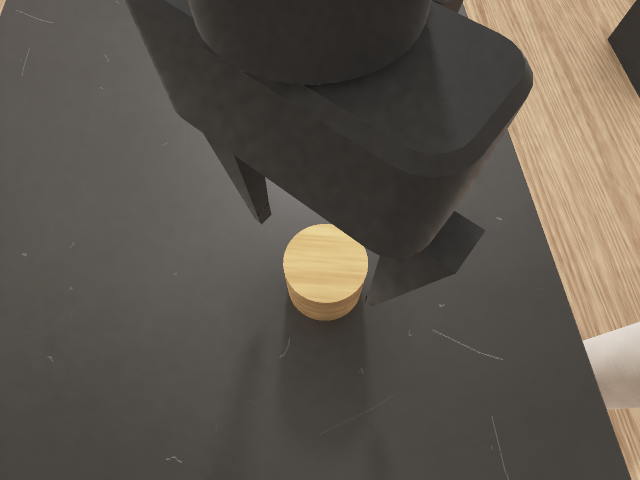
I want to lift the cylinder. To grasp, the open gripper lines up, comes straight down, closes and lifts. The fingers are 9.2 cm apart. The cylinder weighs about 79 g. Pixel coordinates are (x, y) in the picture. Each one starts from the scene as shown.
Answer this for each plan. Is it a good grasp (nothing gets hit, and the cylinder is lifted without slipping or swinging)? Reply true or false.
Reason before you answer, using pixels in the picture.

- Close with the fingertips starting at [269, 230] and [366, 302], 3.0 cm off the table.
Way in: clear.
The fingers overlap it by 1.9 cm from their tips.
Width at the pads: 5.8 cm
Once gripped, the pads press on it head-on.
Weight: about 79 g
Center of mass: [325, 273], 0.0 cm horizontally from the middle of where it's gripped
The pads can hold that.
Answer: true

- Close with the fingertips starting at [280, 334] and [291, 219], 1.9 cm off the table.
Way in: clear.
The fingers overlap it by 3.0 cm from their tips.
They only catch its edge, so the first finger pushes it aside.
Answer: false

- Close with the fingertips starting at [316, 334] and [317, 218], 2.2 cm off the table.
Way in: clear.
The fingers overlap it by 2.7 cm from their tips.
Width at the pads: 5.8 cm
Once gripped, the pads press on it head-on.
Weight: about 79 g
Center of mass: [325, 273], 0.6 cm horizontally from the middle of where it's gripped
The pads can hold that.
Answer: true

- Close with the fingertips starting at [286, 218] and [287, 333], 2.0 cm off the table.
Way in: clear.
The fingers overlap it by 2.9 cm from their tips.
They meet a corner or a slope.
That's too steep for friction to hold.
Answer: false

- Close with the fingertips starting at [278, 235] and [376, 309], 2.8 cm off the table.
Way in: clear.
The fingers overlap it by 2.1 cm from their tips.
Width at the pads: 5.8 cm
Once gripped, the pads press on it head-on.
Weight: about 79 g
Center of mass: [325, 273], 0.1 cm horizontally from the middle of where it's gripped
The pads can hold that.
Answer: true
